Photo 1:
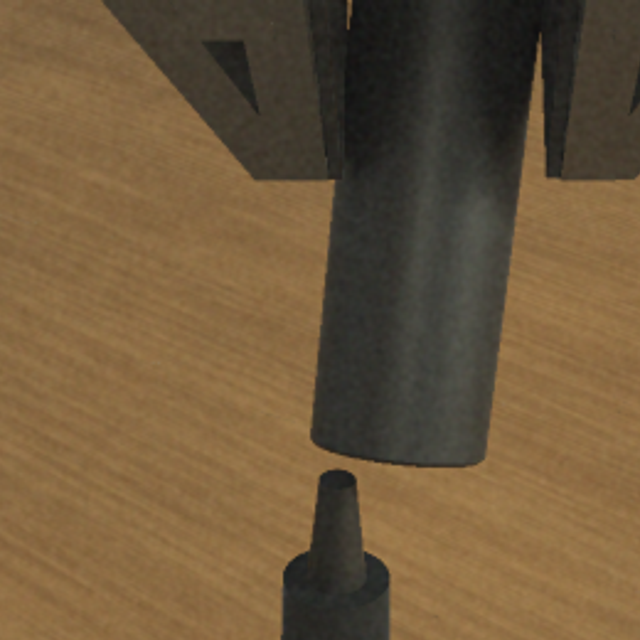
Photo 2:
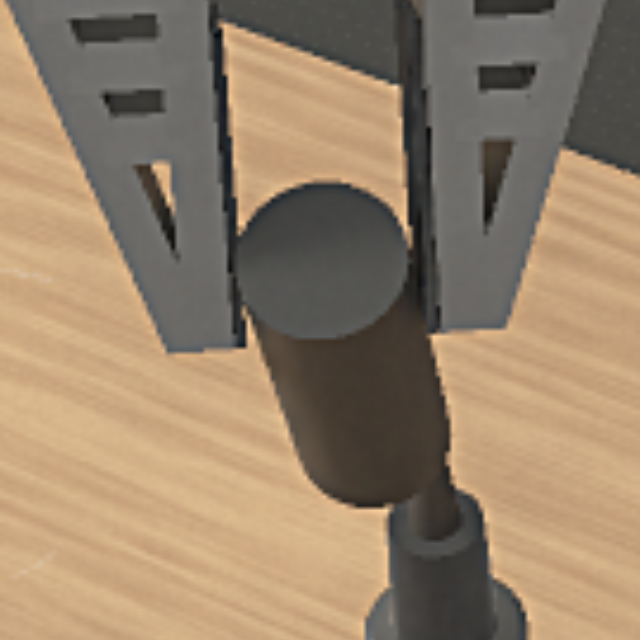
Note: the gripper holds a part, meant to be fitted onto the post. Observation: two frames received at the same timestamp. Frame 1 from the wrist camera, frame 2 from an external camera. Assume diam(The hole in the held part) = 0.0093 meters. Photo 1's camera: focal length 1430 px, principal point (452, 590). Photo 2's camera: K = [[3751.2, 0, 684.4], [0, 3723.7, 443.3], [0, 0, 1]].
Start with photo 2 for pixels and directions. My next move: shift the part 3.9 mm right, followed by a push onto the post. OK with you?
No. Tilt the part's top 3.5 deg right and 22.0 deg away from the camera, pivoting on its bottom. Then make that move, and guide it straight on.
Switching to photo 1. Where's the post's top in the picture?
(337, 479)
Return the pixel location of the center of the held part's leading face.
(397, 451)
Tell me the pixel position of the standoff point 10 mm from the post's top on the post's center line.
(338, 342)
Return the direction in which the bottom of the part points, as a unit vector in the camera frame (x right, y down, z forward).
[-0.12, 0.96, 0.25]
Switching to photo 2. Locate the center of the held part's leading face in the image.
(374, 437)
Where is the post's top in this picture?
(428, 449)
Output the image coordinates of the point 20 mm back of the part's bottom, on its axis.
(343, 331)
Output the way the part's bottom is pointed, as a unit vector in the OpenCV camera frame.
[0.03, 0.36, 0.93]
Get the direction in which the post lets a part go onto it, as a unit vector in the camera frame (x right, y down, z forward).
[0.02, 0.69, 0.72]
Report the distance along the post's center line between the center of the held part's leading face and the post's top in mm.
2.2 mm
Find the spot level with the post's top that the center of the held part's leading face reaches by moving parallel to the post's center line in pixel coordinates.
(376, 457)
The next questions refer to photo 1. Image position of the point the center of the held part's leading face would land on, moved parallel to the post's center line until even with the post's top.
(396, 479)
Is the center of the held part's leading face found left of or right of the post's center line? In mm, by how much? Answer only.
3.9 mm right
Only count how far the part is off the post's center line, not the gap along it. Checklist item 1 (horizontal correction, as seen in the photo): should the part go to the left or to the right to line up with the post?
Left
